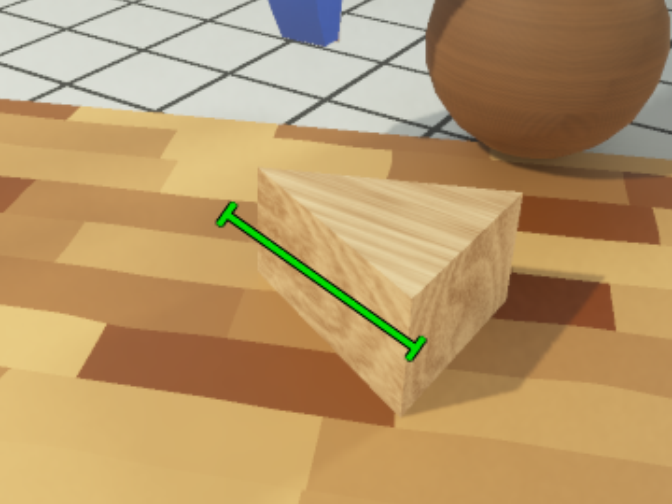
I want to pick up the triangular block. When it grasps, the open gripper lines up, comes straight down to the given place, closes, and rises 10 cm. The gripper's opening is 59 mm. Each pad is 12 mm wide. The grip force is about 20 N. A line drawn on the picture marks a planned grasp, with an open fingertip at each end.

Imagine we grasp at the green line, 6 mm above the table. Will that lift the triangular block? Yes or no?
No
